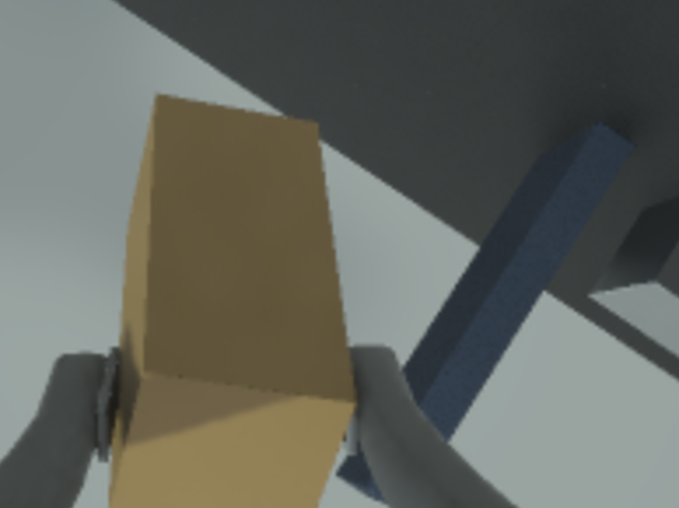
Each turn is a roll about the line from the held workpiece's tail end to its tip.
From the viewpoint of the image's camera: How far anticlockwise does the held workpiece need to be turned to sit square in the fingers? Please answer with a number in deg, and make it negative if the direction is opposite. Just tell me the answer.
13
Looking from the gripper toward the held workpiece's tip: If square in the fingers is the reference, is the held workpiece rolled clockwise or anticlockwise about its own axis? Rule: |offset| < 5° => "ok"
Clockwise
